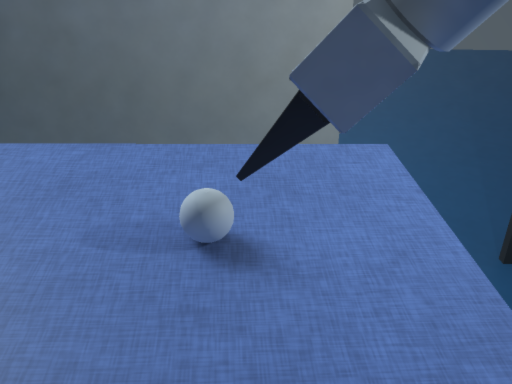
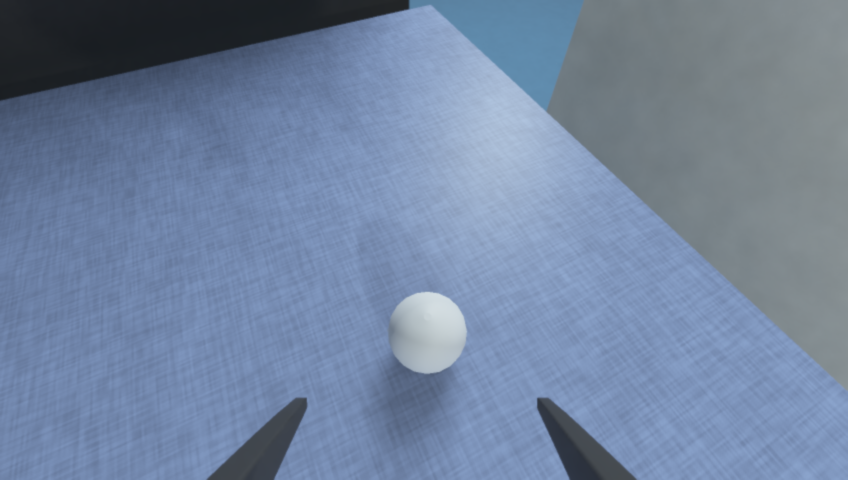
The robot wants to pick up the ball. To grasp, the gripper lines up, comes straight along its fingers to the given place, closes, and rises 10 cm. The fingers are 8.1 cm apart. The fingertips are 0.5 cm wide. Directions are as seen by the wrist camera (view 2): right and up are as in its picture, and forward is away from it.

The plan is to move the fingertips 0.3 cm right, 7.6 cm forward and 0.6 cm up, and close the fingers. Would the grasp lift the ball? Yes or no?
Yes
